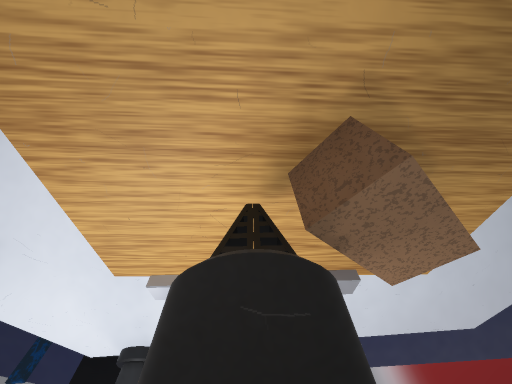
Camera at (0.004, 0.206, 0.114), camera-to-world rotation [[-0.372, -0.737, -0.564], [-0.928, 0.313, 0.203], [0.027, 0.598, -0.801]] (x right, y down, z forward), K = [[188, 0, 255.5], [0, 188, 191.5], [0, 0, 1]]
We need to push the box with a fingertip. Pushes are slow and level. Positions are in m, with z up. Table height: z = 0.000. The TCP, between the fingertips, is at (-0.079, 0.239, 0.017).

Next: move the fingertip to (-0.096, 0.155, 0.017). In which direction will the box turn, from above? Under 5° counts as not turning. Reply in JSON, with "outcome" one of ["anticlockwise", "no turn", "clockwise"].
{"outcome": "clockwise"}

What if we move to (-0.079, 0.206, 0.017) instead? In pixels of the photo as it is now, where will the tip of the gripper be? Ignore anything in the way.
(298, 196)

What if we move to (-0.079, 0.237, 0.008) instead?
(255, 202)

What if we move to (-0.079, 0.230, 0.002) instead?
(263, 194)

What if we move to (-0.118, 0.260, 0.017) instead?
(246, 250)
